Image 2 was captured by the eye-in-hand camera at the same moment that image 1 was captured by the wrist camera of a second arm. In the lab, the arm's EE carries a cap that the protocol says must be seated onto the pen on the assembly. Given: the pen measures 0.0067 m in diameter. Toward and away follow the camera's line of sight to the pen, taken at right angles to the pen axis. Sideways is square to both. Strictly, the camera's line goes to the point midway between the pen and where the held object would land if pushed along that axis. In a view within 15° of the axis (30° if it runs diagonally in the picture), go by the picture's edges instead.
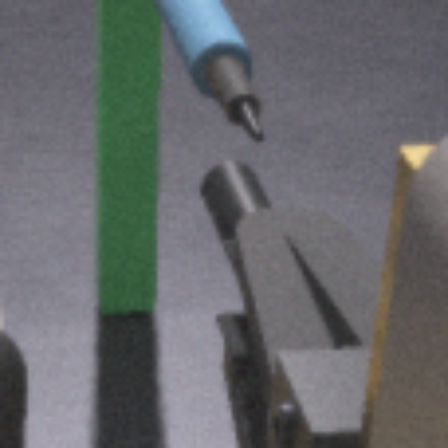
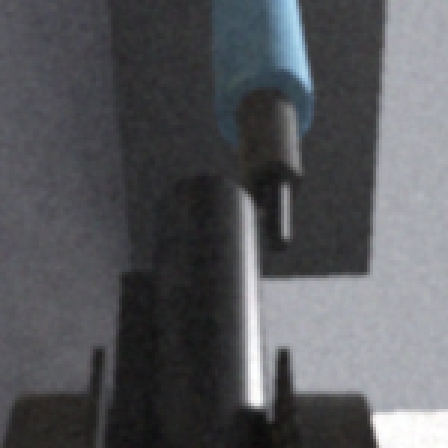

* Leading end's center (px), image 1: [229, 186]
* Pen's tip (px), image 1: [257, 137]
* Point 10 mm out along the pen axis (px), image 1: [273, 165]
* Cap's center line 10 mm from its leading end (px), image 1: [243, 216]
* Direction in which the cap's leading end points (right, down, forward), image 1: [-0.23, -0.47, 0.85]
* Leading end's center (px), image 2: [203, 218]
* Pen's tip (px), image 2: [277, 243]
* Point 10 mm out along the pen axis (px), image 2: [284, 307]
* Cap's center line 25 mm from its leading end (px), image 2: [206, 408]
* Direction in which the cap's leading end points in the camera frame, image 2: [0.00, -0.70, 0.71]
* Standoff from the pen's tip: 2.9 mm
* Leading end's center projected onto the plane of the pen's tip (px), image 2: [203, 200]
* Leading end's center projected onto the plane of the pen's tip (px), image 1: [225, 178]

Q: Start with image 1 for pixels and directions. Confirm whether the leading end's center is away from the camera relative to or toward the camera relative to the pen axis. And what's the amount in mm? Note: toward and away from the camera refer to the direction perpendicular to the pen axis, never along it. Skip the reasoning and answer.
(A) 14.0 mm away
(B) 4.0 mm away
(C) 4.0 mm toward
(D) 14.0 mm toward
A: B

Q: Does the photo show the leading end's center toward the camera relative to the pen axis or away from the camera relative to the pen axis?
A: Away

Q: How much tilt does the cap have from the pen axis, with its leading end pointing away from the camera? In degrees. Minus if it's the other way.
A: 0

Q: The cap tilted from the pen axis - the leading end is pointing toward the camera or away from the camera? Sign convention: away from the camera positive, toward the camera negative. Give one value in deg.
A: 0

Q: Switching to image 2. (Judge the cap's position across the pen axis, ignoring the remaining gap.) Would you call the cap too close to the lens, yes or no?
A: Yes

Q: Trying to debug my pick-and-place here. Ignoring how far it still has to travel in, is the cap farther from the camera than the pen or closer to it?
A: Closer
